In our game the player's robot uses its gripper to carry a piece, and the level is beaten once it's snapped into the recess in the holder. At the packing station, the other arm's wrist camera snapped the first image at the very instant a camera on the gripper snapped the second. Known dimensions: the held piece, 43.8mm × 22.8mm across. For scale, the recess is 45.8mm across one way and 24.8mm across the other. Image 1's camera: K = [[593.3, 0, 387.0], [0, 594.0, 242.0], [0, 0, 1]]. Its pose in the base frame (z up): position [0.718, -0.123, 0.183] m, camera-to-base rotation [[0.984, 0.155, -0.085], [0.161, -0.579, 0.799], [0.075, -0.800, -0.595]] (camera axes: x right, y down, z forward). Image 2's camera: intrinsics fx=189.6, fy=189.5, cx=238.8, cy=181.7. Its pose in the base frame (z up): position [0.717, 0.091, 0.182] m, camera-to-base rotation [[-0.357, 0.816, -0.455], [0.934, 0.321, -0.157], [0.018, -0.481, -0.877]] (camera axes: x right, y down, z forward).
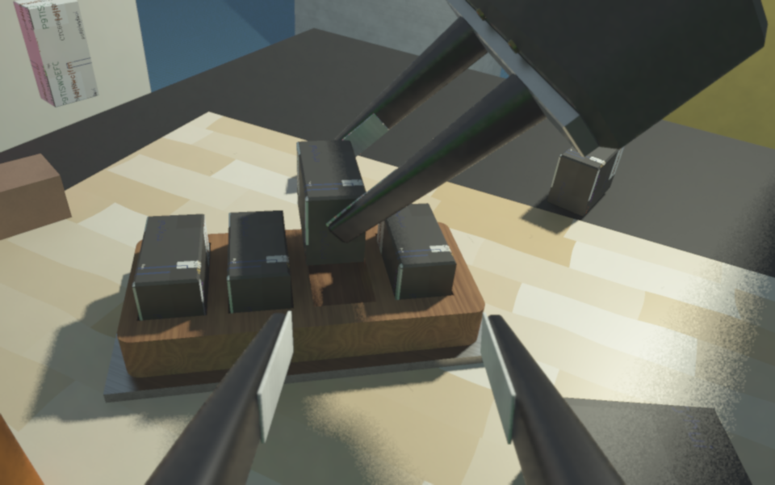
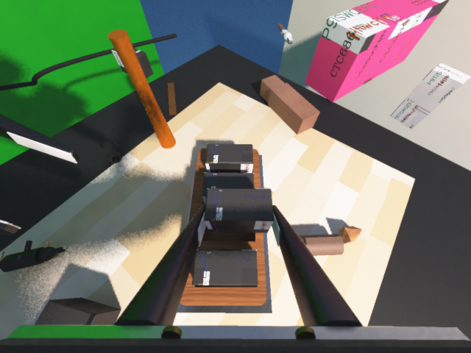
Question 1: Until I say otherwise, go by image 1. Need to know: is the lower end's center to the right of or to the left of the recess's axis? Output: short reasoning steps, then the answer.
Lower end at (328, 232), recess at (337, 267)
Gap along the axis ≈ 12.1 mm
Pushed straight in, it lands at (328, 254)
Its miss has a component of 9.9 px left
Scale that way ≈ 2.34 px/mm
Offset = 9.9 / 2.34 = 4.2 mm
Answer: left
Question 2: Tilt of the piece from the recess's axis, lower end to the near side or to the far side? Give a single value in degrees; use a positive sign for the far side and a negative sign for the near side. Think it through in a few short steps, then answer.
If it were straight, the piece would be seen about 54° from end-on
It's seen about 53° from end-on
Its back end leans 54 - 53 = 1° to the near side, so its lower end points to the far side
Answer: 1
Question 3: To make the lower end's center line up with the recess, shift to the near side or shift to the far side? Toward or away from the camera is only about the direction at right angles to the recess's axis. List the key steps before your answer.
Image 1: lower end at (328, 232), recess at (337, 267)
Image 2: lower end at (239, 218), recess at (227, 226)
Let g be the gap along the axis, d the offset away from image 1's camera, and s the offset to the right in image 1
s ≈ -4.3 mm
In image 1 it looks 14.8 mm out along the axis: 0.77 g + 0.63 d + 0.01 s = 14.8
In image 2 it looks 9.5 mm across the axis (right is positive): 0.96 d - 0.29 s = 9.5
Solving: g = 12.2 mm, d = 8.6 mm
Answer: near side
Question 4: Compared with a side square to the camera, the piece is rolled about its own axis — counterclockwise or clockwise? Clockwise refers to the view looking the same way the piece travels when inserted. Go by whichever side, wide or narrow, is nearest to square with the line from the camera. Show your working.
Across its lower end, its midline runs from (303, 233) to (353, 230)
Square to the camera, that would run from (303, 231) to (353, 232)
So it's rolled about 8° counterclockwise
Answer: counterclockwise
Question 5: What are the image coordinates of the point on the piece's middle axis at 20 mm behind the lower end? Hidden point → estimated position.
(329, 192)
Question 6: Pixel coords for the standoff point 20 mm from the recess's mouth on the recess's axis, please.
(339, 229)
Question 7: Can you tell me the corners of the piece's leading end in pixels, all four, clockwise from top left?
(299, 205), (346, 203), (361, 262), (308, 265)
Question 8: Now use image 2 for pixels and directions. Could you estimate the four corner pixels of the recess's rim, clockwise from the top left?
(202, 212), (254, 212), (255, 241), (199, 241)
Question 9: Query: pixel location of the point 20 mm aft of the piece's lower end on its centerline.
(239, 209)
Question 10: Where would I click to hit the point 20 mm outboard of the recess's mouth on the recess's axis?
(227, 219)
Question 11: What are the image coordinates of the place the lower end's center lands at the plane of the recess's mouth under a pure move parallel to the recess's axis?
(238, 223)
